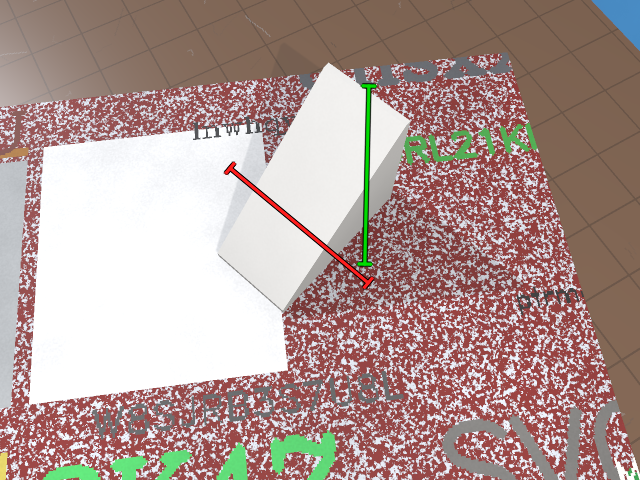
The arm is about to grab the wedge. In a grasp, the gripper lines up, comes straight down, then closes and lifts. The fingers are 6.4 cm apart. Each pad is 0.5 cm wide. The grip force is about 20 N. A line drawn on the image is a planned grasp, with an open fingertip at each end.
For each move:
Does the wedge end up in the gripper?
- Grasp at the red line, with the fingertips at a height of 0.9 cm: Yes
